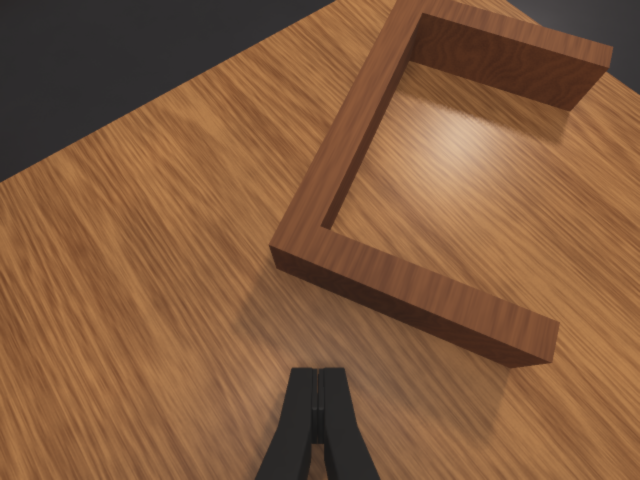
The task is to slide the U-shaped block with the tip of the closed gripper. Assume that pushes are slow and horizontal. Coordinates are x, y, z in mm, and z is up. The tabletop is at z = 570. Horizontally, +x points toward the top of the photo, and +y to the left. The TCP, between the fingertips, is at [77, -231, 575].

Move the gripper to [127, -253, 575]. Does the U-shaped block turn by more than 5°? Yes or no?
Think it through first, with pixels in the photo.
The push goes from [317, 383] to [366, 259].
In the photo, it goes mostly up.
The center of mass is at [415, 141]. Projected to the push's height, it's at [410, 153].
The push's line passes through the center of mass.
Pushing up, through the center of mass, slides it with almost no turn.
Answer: No

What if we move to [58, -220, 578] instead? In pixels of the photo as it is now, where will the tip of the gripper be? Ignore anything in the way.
[286, 440]
